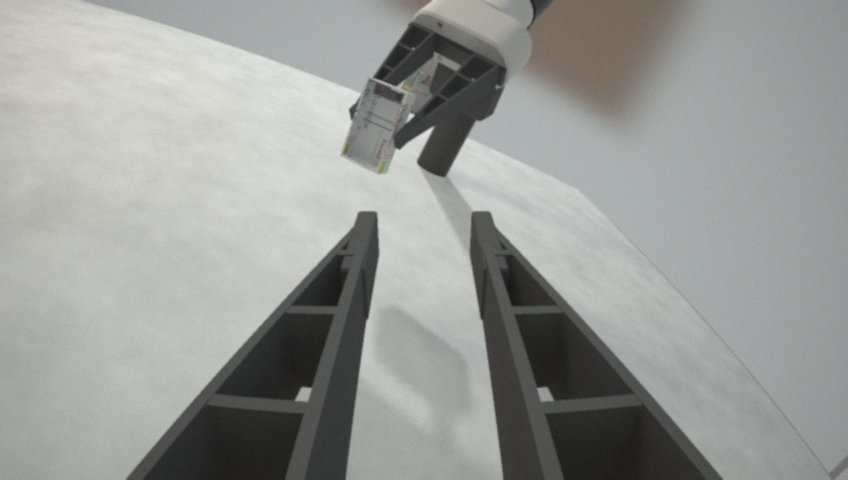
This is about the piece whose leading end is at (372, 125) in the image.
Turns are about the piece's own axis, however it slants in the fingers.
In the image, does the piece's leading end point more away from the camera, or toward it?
Toward
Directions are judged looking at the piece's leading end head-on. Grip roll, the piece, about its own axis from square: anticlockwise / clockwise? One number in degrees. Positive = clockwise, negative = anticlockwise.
-6.7
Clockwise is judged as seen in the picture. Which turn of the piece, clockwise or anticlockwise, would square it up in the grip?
Clockwise
